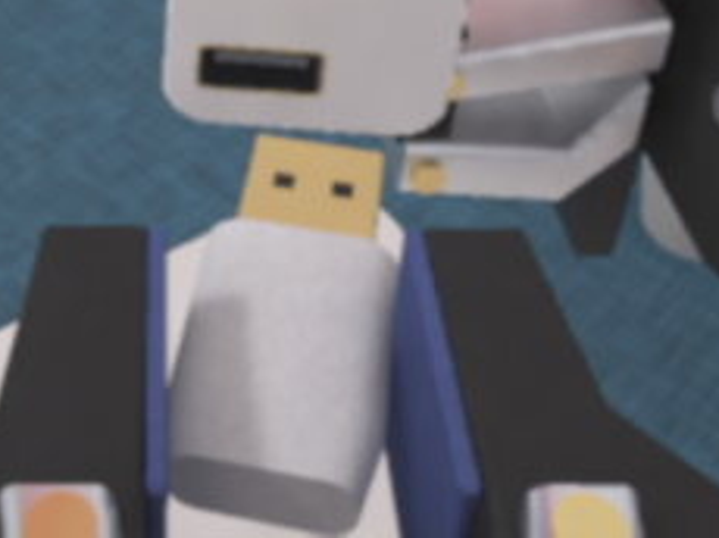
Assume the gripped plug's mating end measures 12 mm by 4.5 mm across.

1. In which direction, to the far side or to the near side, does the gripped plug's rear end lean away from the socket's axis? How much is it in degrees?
1° to the near side

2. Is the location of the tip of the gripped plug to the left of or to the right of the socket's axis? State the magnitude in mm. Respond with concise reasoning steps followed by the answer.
Tip at (319,160), socket at (260,70)
Gap along the axis ≈ 12.9 mm
Pushed straight in, it lands at (314,70)
Its miss has a component of 53.4 px right
Scale that way ≈ 9.68 px/mm
Offset = 53.4 / 9.68 = 5.5 mm
Final answer: 5.5 mm right

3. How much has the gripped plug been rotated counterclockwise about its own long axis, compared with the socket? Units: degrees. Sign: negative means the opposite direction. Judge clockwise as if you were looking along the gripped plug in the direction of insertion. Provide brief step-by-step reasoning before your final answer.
Across its tip, its midline runs from (257,150) to (383,170)
Matched to the socket, that would run from (257,148) to (383,172)
So it's rolled about 3° counterclockwise
Final answer: 3

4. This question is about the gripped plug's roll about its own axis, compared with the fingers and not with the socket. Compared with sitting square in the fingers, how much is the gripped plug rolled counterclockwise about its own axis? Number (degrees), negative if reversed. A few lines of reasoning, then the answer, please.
Across its tip, its midline runs from (257,150) to (383,170)
Square in the fingers, that would run from (257,149) to (383,171)
So it's rolled about 2° counterclockwise
Final answer: 2
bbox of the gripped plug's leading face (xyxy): [256, 132, 385, 187]
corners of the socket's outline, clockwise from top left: (200,45), (325,54), (319,94), (197,85)
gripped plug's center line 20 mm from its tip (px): (289,330)
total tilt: 10°
